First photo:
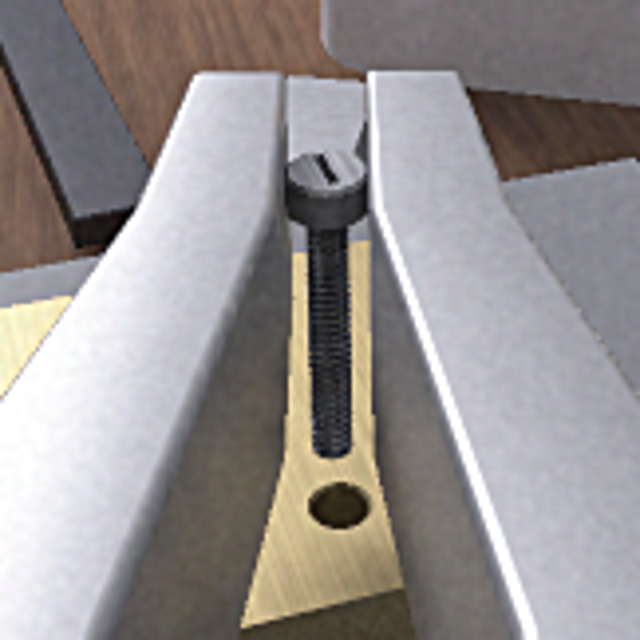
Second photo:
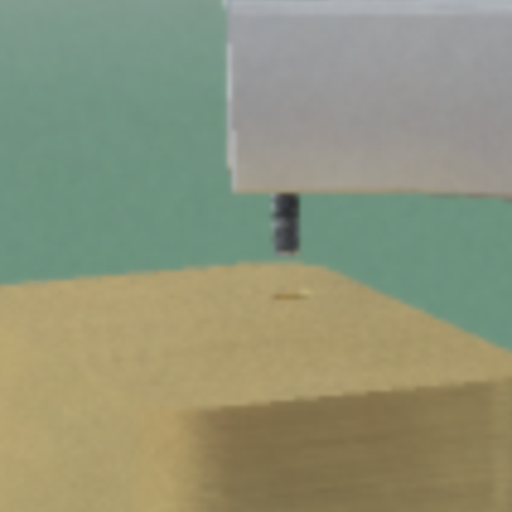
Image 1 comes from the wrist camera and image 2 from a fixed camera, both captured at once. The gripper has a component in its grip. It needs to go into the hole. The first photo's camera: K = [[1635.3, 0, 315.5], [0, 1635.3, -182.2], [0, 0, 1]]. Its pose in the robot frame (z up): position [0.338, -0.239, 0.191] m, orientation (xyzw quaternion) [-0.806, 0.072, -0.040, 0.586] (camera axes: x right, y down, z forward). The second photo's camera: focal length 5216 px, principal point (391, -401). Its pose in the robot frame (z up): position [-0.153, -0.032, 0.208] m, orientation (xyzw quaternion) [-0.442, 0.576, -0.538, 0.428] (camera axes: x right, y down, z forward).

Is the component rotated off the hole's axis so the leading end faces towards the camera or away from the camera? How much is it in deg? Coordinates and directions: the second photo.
0 deg
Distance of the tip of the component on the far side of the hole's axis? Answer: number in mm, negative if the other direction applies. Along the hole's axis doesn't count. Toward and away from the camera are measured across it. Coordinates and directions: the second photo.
-1
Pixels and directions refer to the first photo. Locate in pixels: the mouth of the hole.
(340, 505)
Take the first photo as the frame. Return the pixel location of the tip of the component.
(332, 446)
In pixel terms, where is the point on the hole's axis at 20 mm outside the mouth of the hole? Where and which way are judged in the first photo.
(335, 257)
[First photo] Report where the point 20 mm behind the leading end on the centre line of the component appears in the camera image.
(326, 193)
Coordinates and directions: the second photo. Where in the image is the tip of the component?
(286, 253)
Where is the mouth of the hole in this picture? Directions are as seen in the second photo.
(293, 296)
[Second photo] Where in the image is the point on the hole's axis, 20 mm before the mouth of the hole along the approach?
(289, 98)
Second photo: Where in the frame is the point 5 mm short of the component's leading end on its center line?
(285, 204)
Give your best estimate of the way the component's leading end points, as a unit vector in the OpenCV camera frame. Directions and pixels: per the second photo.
[0.02, 1.00, 0.05]
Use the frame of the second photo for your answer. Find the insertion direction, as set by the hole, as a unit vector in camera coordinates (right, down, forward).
[0.02, 1.00, 0.05]
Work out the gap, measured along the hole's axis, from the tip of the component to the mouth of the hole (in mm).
4 mm
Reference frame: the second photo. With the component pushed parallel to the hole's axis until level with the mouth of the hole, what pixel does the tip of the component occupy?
(287, 297)
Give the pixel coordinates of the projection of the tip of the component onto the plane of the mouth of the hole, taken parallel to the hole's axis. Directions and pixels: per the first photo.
(333, 499)
